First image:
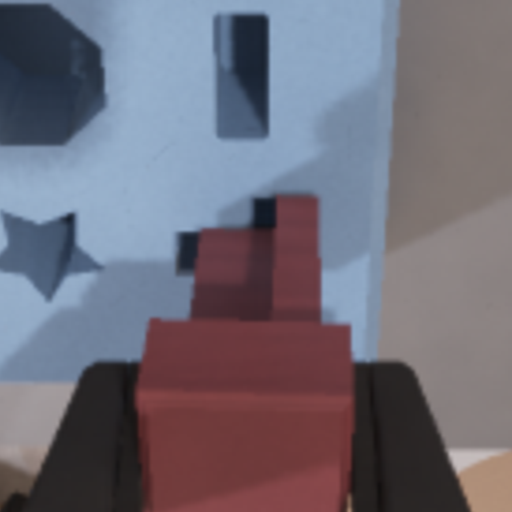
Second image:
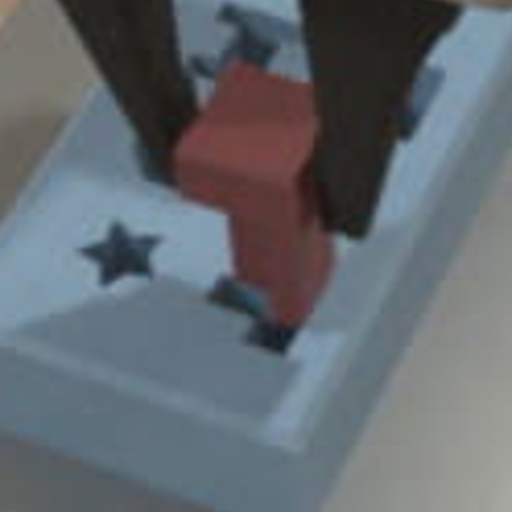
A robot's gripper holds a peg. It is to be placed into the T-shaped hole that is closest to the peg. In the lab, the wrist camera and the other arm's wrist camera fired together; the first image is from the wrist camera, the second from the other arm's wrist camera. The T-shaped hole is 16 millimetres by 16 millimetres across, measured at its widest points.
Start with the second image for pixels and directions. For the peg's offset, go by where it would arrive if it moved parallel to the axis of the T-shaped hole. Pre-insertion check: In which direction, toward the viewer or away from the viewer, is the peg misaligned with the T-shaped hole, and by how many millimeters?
Away from the viewer, 1.8 mm
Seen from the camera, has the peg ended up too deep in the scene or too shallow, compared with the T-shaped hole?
Too deep
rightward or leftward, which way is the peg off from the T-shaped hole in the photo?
rightward
